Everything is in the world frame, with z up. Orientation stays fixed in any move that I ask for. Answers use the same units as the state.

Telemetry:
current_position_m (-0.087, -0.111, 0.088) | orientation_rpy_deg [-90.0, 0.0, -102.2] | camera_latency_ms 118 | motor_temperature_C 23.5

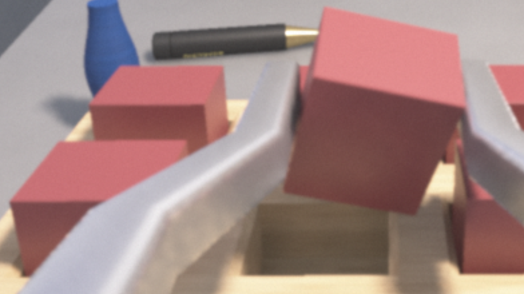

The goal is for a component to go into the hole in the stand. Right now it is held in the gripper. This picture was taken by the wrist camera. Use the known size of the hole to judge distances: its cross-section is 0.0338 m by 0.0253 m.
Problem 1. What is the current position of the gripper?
(-0.087, -0.111, 0.088)
